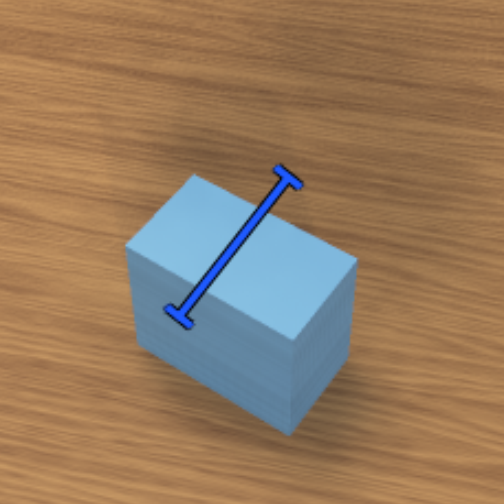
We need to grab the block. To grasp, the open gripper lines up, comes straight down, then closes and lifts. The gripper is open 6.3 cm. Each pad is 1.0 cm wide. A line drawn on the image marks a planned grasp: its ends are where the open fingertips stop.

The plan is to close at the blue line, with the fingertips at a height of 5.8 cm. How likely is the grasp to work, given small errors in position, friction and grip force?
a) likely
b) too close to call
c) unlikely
c
